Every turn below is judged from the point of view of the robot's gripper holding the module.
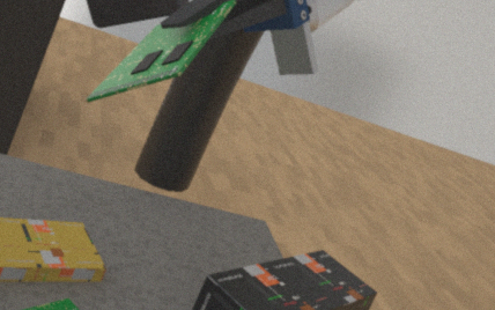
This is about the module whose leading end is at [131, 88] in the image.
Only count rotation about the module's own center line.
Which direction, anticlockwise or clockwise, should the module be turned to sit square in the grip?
Anticlockwise
